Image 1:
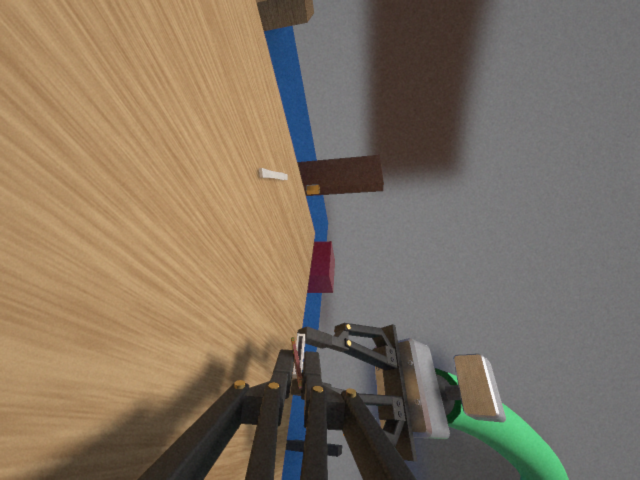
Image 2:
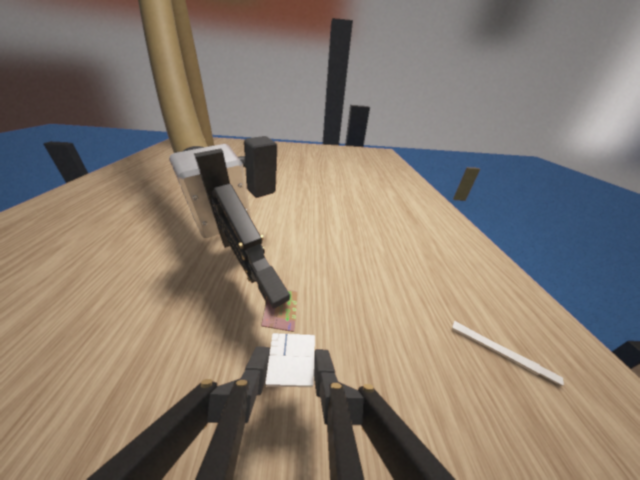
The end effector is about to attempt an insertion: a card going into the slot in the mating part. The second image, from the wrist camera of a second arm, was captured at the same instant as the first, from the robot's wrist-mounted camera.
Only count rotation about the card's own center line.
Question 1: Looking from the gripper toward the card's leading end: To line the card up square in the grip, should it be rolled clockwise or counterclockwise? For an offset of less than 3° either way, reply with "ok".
Clockwise
